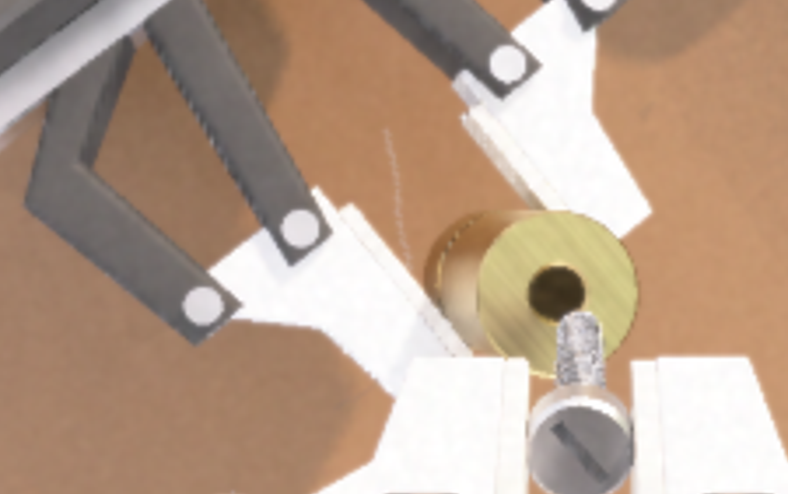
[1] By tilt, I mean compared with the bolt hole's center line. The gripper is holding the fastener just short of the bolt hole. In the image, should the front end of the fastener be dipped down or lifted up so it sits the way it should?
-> down
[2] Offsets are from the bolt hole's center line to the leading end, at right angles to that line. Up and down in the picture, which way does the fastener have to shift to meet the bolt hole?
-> Up
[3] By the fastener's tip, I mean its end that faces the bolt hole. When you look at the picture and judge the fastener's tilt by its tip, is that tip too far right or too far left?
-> The tip is too far right.
